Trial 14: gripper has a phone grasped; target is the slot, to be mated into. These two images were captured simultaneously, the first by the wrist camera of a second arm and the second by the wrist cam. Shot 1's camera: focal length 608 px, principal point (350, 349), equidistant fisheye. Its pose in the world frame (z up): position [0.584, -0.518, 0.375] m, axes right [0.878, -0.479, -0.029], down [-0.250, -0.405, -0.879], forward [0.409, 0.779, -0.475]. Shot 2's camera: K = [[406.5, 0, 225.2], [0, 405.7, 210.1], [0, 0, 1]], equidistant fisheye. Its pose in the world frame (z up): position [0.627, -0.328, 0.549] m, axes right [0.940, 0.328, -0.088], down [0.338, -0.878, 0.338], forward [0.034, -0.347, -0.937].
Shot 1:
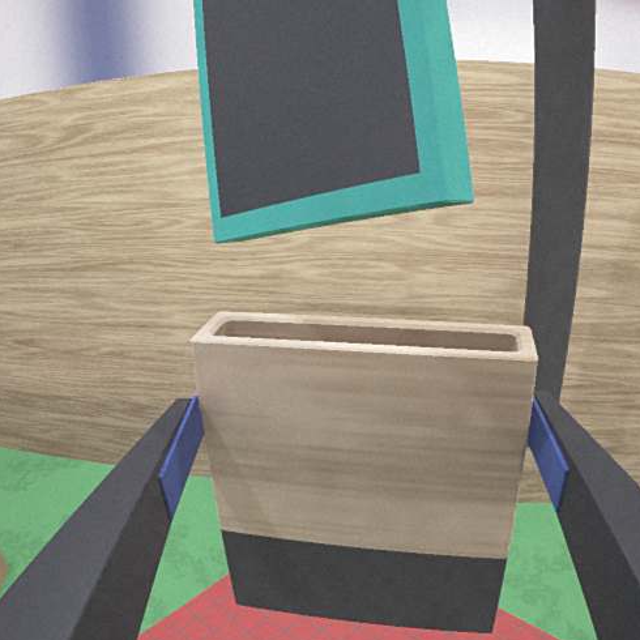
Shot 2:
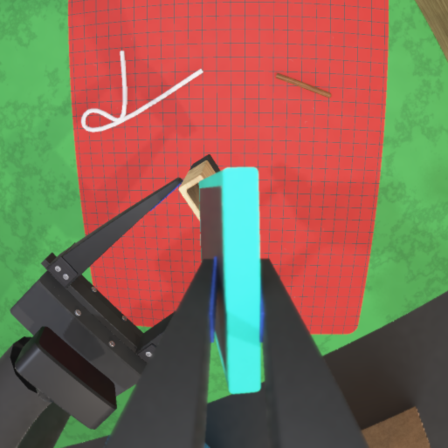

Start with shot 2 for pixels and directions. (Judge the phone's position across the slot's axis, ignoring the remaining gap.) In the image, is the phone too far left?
Yes
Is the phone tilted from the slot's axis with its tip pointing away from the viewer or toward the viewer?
away
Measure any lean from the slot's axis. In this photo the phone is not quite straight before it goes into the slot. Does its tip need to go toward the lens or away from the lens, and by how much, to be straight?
Toward the lens, 16°
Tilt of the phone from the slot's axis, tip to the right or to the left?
left
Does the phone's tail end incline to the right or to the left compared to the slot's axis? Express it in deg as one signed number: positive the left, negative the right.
-6
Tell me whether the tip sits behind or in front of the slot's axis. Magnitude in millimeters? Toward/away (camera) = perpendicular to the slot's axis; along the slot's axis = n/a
in front, 3.2 mm
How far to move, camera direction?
3.2 mm away from the camera.
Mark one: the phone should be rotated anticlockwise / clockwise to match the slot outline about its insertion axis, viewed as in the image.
anticlockwise
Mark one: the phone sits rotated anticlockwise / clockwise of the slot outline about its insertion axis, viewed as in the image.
clockwise
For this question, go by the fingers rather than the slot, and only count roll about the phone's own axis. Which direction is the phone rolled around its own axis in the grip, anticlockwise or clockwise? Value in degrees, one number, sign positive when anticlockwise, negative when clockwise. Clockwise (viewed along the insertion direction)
1
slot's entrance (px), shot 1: (362, 332)
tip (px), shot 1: (324, 224)
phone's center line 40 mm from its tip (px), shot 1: (301, 21)
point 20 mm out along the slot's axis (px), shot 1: (361, 233)
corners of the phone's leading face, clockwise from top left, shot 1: (212, 244), (448, 201), (477, 202), (243, 241)
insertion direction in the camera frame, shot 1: [0.02, 0.91, 0.41]
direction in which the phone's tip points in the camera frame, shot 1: [0.11, 0.98, 0.14]
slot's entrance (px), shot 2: (219, 227)
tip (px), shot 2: (208, 234)
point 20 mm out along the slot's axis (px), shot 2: (218, 239)
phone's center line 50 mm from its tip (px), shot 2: (216, 246)
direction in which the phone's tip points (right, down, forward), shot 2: [-0.11, -0.05, 0.99]
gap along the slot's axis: 22.0 mm
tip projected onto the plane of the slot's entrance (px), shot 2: (210, 221)
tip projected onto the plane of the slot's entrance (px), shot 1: (328, 335)
